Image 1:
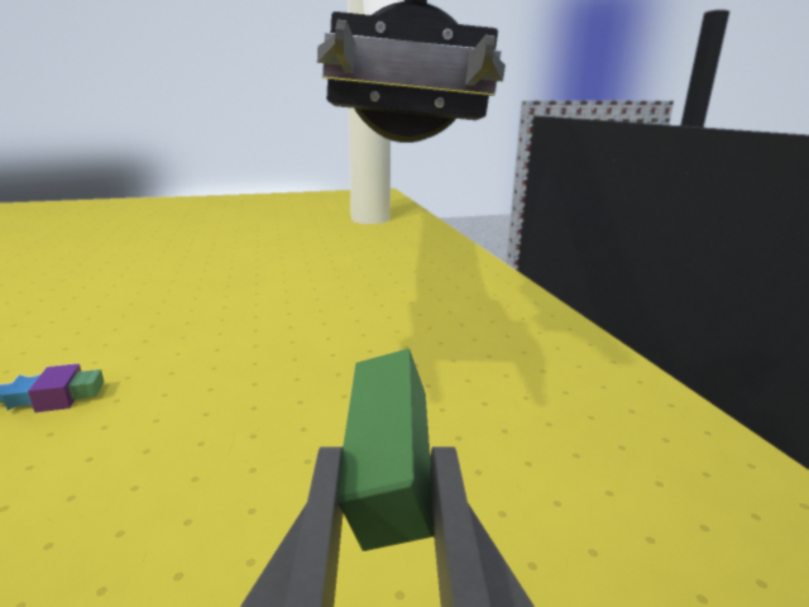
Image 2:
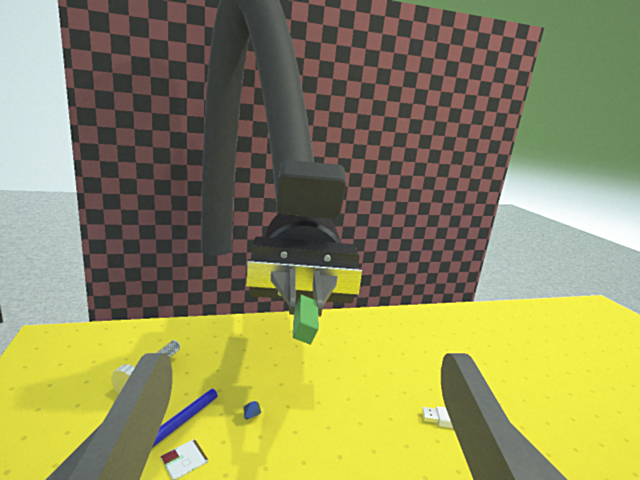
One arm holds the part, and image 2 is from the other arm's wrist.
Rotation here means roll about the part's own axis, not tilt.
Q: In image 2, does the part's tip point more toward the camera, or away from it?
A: toward
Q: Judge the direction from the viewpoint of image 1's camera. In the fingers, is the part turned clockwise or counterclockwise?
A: counterclockwise
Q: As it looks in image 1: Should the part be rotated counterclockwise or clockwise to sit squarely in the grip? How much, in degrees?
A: 18 degrees clockwise
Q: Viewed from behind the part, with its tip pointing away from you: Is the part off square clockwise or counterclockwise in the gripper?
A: counterclockwise
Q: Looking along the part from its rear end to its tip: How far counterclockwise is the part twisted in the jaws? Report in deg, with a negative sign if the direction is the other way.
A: 18
